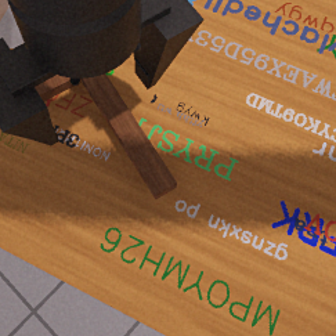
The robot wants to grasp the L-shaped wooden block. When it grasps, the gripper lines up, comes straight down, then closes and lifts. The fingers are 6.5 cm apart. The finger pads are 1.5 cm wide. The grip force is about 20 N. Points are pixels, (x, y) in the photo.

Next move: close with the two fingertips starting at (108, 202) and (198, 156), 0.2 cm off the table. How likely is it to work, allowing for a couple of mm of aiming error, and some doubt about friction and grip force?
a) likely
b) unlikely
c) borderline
a
